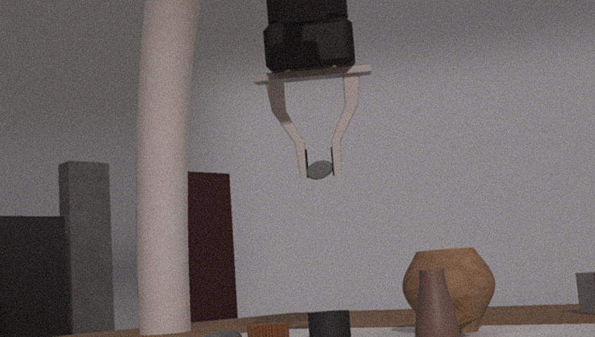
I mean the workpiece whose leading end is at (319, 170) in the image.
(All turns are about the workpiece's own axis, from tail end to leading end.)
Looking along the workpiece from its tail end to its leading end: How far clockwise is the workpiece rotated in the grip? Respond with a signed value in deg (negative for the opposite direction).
14
